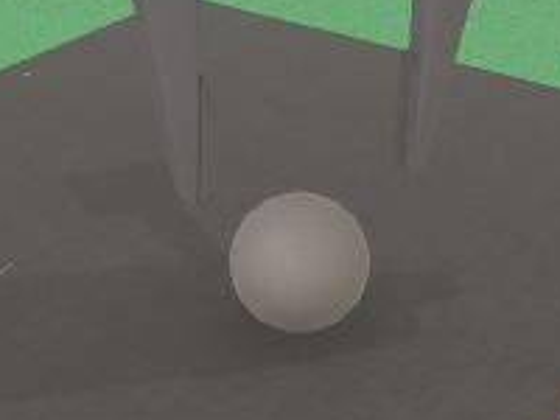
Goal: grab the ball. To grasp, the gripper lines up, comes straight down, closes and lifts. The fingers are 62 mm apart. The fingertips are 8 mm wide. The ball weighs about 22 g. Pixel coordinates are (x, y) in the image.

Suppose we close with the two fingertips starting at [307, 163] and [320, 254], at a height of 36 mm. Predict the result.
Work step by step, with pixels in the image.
Way in: clear.
The fingers overlap it by 5 mm from their tips.
They meet a corner or a slope.
That's too steep for friction to hold.
Answer: It slips out of the fingers as they lift.
